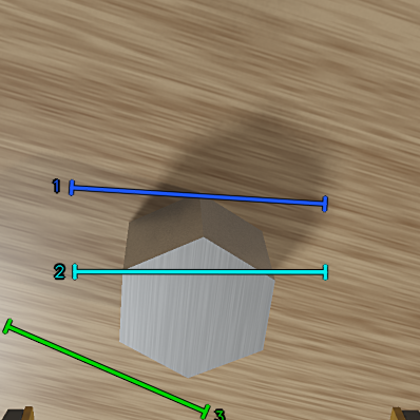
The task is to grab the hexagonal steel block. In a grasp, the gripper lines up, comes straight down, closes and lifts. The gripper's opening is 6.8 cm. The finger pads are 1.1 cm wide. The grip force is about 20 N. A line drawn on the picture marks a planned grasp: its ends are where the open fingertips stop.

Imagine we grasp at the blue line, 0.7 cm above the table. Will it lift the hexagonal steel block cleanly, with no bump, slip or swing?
No
